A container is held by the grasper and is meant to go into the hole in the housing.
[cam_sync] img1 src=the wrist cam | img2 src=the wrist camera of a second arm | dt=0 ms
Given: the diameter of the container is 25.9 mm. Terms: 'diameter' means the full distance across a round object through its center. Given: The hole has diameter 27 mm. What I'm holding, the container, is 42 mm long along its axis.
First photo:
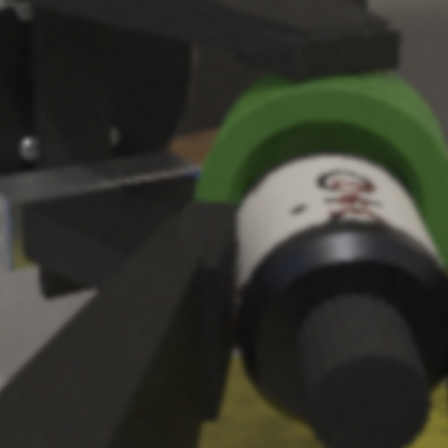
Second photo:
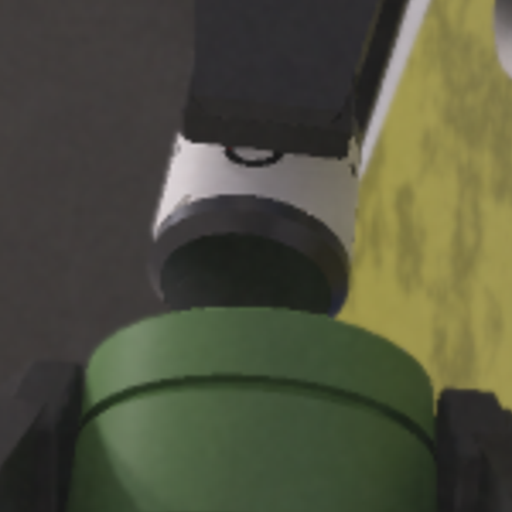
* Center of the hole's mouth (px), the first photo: (326, 215)
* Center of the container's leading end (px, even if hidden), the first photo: (322, 231)
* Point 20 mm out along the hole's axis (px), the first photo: (321, 266)
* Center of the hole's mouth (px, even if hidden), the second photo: (258, 389)
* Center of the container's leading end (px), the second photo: (244, 291)
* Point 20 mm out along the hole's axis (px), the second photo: (266, 248)
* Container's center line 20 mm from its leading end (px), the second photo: (264, 180)
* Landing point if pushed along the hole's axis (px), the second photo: (238, 387)
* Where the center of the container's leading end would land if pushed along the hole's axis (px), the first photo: (325, 200)
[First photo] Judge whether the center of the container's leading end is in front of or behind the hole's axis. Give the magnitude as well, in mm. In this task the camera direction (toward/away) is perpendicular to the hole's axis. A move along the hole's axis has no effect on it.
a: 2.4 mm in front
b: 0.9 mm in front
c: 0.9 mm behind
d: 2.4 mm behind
a
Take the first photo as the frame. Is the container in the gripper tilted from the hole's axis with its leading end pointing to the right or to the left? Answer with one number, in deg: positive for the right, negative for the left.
-9
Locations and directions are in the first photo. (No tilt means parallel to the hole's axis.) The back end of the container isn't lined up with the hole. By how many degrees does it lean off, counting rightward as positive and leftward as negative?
+9°
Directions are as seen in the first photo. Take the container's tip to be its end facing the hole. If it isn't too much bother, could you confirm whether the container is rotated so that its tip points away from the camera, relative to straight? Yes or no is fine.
No
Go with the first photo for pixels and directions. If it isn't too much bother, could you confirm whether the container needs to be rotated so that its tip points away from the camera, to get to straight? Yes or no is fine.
Yes
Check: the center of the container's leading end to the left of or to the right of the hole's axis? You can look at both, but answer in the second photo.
Left
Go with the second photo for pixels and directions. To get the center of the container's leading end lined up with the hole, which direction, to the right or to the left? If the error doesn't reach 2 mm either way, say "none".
Right
